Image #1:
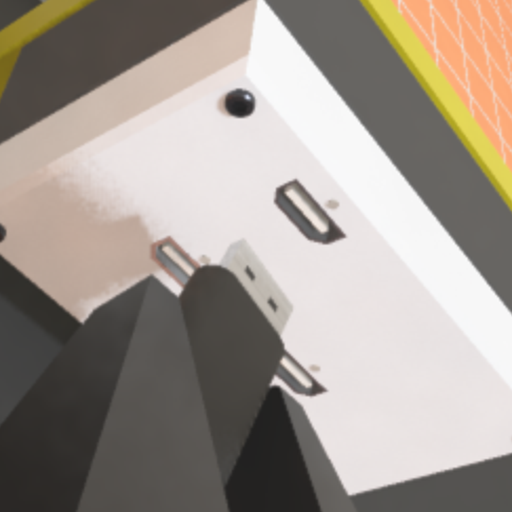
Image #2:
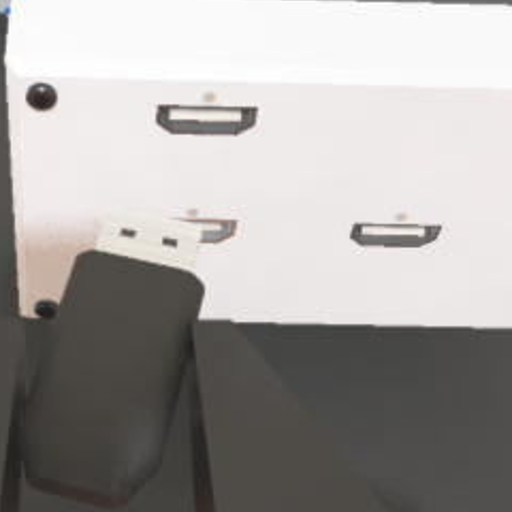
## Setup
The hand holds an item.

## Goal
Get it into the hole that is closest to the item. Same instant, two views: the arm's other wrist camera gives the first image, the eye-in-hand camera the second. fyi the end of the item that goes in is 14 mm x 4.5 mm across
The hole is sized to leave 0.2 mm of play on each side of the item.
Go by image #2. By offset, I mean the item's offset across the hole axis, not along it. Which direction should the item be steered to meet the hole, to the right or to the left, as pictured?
It should be steered to the right.
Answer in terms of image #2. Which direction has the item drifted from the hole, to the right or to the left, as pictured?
It has drifted to the left.
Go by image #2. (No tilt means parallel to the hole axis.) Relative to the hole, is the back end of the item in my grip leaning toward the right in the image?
No
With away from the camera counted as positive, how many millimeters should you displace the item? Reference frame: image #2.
-1 mm
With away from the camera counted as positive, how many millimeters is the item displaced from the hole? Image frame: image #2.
1 mm
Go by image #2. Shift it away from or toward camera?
Toward
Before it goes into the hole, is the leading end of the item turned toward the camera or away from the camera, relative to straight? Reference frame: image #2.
toward
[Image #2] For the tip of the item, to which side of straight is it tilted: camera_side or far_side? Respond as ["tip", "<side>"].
["tip", "camera_side"]
